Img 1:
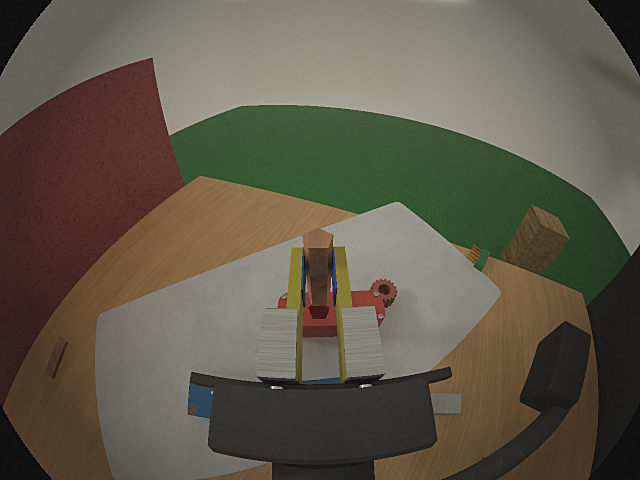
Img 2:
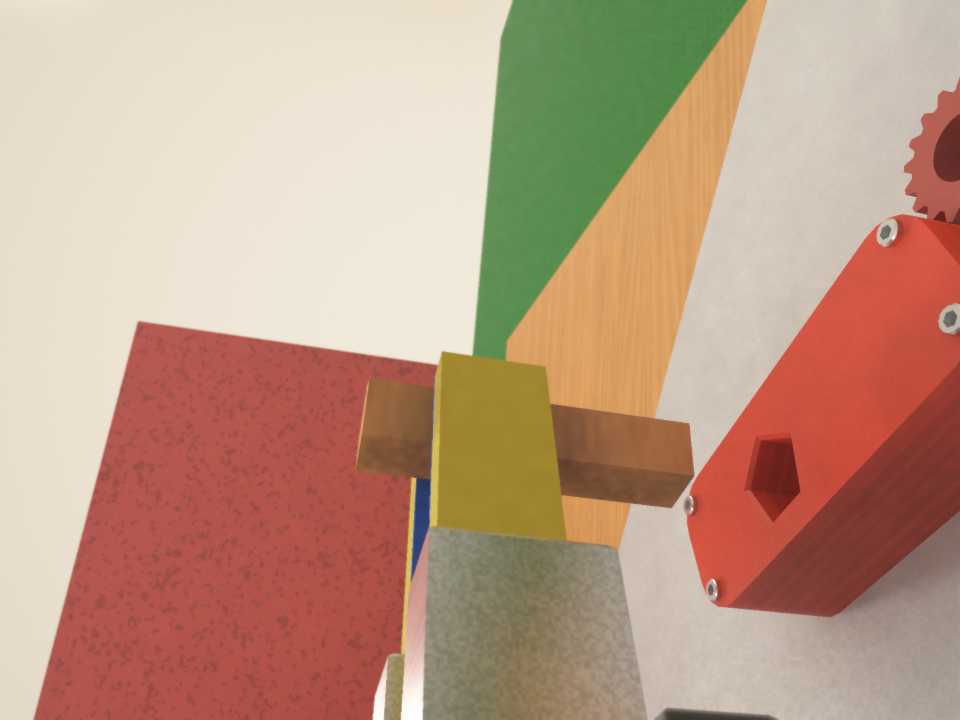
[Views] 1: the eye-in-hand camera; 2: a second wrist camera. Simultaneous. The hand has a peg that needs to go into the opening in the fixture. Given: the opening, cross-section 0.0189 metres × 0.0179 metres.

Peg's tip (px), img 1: (319, 297)
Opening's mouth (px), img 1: (319, 310)
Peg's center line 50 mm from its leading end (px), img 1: (318, 256)
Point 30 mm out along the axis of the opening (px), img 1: (318, 292)
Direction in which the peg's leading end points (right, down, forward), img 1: [0.01, 0.72, 0.70]
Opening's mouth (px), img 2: (771, 475)
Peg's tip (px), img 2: (674, 462)
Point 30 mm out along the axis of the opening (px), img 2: (640, 458)
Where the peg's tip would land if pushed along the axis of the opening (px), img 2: (771, 474)
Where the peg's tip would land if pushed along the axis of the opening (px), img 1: (319, 310)
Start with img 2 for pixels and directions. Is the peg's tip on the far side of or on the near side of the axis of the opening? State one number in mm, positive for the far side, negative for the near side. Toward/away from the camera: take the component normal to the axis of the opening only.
0.0
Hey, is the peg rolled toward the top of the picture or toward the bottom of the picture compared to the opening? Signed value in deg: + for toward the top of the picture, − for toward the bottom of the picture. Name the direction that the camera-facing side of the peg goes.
0.0
